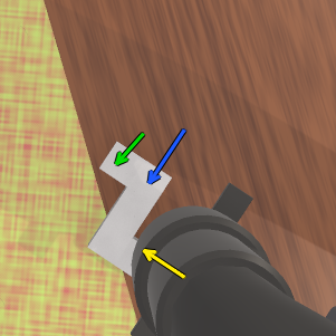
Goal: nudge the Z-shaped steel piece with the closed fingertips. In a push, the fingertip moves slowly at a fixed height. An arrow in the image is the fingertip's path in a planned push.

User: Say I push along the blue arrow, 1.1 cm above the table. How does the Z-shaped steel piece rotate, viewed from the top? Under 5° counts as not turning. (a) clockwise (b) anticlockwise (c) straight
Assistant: c
